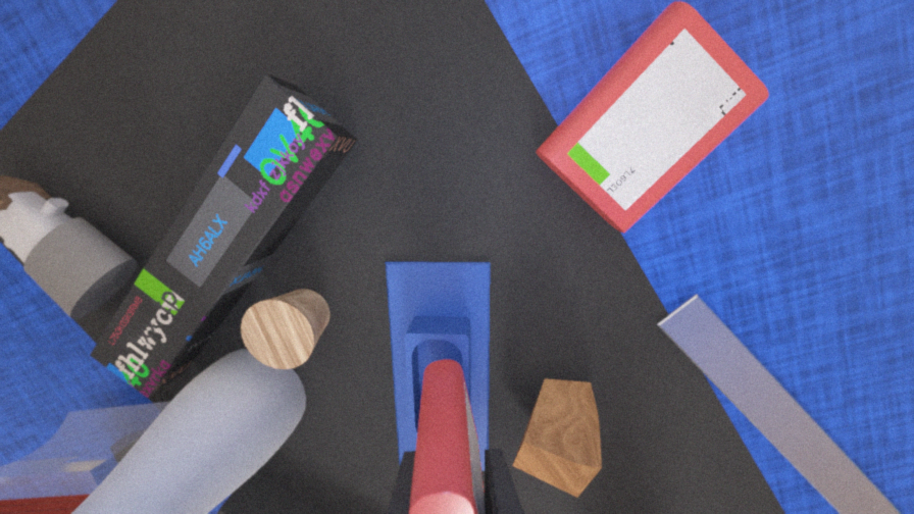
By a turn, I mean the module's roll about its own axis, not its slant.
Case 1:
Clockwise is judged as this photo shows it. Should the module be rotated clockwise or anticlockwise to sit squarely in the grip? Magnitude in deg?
Clockwise, 11°
